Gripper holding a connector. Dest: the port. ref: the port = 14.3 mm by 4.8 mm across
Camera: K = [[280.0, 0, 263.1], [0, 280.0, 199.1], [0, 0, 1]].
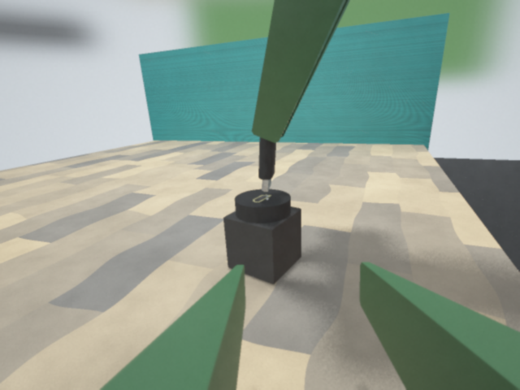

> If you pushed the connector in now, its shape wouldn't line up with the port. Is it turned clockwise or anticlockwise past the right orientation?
It's turned anticlockwise past it.
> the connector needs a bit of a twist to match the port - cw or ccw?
cw
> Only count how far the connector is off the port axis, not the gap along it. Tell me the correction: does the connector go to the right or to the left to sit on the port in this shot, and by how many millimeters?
To the left, 4 millimeters
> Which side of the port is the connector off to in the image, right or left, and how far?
Right, 4 mm
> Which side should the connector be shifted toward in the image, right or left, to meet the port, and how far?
Left, 4 mm
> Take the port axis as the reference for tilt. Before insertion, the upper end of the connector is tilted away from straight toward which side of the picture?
Right
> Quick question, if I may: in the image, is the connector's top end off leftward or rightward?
It is off 4° rightward.
